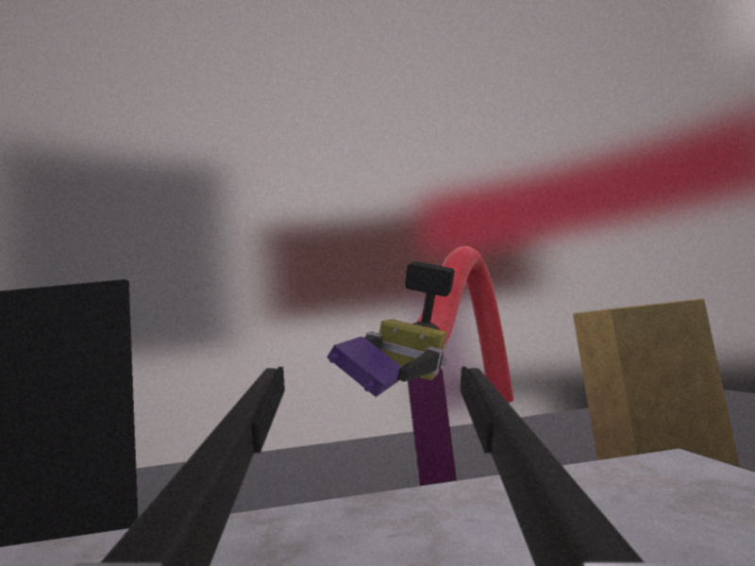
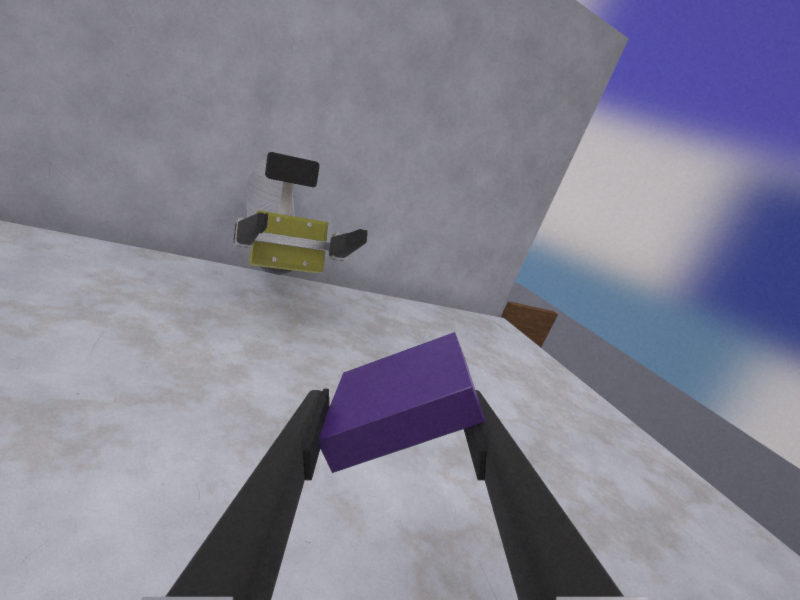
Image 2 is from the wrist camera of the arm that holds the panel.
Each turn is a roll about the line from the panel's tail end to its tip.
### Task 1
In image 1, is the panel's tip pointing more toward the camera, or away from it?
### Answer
Toward
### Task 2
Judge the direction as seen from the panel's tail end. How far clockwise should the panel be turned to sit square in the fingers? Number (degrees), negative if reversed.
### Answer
21.8
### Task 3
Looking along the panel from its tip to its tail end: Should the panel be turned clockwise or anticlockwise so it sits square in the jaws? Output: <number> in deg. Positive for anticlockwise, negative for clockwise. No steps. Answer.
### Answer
21.8
